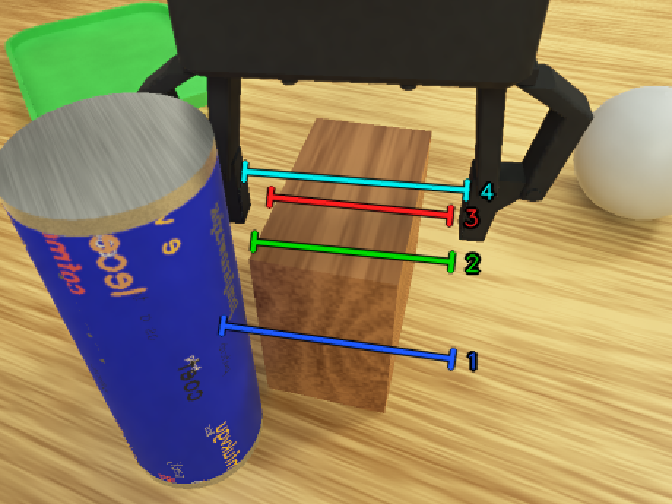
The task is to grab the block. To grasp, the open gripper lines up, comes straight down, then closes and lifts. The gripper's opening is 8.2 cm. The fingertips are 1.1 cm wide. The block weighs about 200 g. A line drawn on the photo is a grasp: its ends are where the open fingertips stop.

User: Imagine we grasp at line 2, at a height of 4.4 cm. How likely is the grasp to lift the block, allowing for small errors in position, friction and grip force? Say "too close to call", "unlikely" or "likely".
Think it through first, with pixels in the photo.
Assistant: Open fingertips: (253, 241) and (451, 261)
Way in: clear.
The fingers overlap it by 3.3 cm from their tips.
Width at the pads: 5.0 cm
Once gripped, the pads press on it about 5° from head-on.
Weight: about 200 g
Center of mass: (349, 260), 0.2 cm horizontally from the middle of where it's gripped
The pads can hold that.
Answer: likely
